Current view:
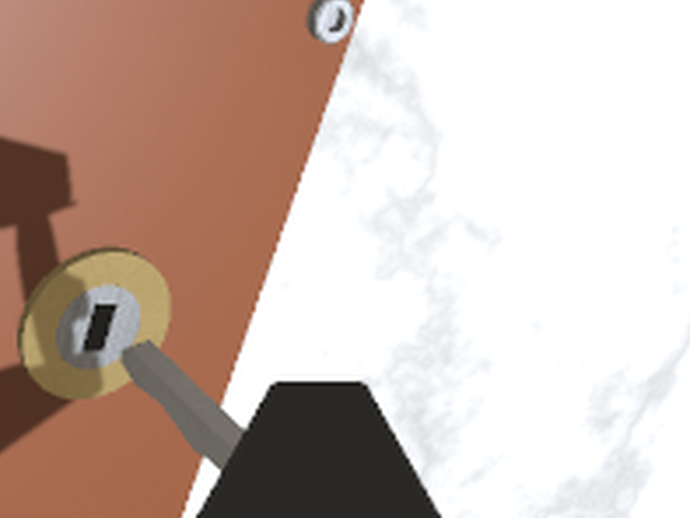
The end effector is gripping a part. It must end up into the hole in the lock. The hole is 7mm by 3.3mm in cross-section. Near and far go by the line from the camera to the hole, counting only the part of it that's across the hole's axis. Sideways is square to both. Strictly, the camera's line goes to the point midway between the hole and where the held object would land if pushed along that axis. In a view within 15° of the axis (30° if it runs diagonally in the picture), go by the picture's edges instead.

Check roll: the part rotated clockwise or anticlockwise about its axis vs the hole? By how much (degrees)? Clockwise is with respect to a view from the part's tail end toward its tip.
25° anticlockwise
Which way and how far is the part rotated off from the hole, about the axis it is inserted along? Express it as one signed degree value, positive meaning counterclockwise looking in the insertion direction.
+25°
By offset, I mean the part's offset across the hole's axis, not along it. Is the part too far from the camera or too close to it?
Too close to the camera, by 3.7 mm.
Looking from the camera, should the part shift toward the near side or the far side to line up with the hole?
Far side
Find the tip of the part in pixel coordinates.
(130, 352)
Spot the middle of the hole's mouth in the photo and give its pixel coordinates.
(98, 328)
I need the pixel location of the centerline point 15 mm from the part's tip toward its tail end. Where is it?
(196, 419)
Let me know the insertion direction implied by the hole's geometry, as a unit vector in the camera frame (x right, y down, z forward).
[-0.61, -0.34, 0.71]
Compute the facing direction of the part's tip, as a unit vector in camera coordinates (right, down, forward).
[-0.60, -0.34, 0.72]
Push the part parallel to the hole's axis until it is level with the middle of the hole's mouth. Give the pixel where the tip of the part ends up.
(87, 308)
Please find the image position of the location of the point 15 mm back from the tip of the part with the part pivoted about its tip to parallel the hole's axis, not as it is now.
(197, 419)
